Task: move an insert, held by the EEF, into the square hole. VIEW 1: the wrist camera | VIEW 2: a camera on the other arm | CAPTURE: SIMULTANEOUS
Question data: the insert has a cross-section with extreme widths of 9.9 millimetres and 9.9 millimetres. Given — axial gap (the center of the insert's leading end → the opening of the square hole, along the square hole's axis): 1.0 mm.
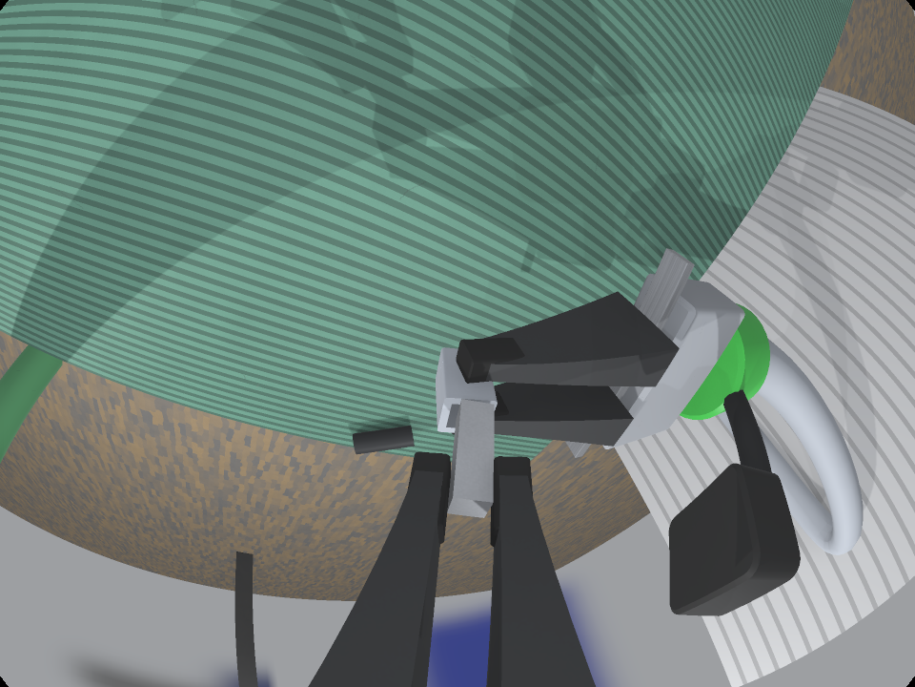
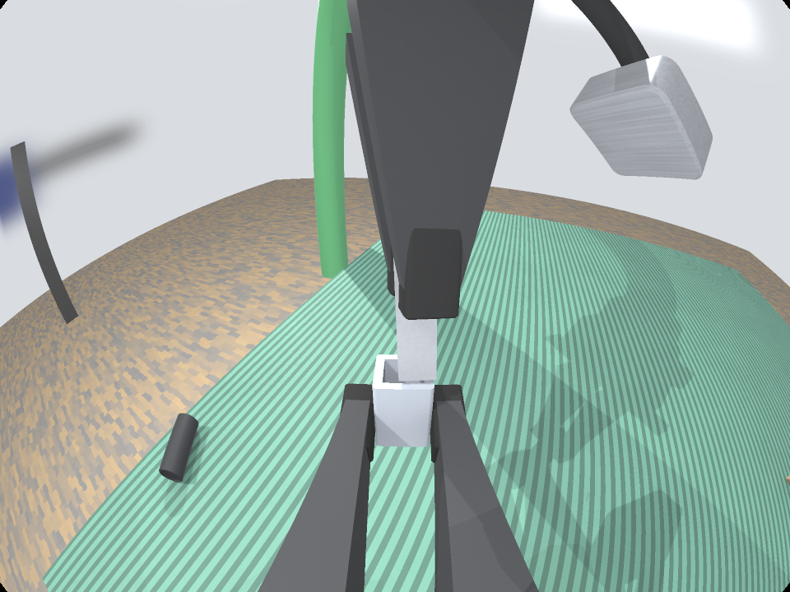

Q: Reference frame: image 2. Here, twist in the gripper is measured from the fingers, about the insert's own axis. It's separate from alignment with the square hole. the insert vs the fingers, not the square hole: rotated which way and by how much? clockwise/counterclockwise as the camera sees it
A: clockwise, 10°
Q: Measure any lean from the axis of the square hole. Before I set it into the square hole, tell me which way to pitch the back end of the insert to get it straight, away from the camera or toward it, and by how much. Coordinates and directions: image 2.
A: Toward the camera by 8°
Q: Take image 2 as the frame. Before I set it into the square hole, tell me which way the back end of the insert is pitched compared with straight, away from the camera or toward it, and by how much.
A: Away from the camera by 8°
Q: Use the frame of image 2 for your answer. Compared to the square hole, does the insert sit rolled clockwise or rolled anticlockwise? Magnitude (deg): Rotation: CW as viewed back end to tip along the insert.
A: 1 degree anticlockwise
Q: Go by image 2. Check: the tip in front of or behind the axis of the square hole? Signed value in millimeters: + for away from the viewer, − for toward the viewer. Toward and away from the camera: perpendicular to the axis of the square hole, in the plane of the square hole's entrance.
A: -2
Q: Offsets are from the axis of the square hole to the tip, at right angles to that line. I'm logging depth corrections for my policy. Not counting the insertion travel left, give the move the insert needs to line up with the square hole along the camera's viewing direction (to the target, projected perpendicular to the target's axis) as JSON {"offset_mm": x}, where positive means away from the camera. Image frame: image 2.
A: {"offset_mm": 2}
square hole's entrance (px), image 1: (466, 417)
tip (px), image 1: (474, 412)
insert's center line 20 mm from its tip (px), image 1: (471, 467)
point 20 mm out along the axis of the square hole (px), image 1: (473, 471)
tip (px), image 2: (416, 371)
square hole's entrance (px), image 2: (403, 370)
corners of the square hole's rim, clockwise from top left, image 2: (384, 359), (422, 359), (424, 383), (382, 382)
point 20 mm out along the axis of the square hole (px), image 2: (404, 306)
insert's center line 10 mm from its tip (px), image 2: (416, 338)
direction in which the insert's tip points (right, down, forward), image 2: [0.04, 0.97, 0.25]
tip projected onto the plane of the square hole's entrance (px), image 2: (416, 374)
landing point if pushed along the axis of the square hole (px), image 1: (474, 409)
